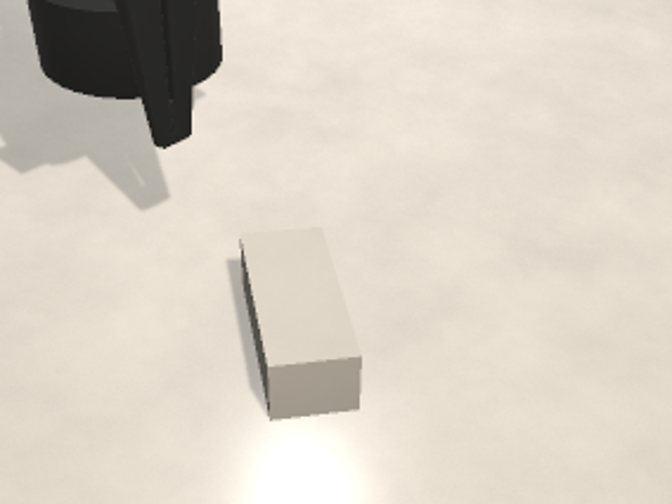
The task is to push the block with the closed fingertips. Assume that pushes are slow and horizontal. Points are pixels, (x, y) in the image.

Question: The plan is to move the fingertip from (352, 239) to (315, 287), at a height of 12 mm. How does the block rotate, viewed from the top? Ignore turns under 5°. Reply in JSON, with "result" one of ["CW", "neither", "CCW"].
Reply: {"result": "CCW"}
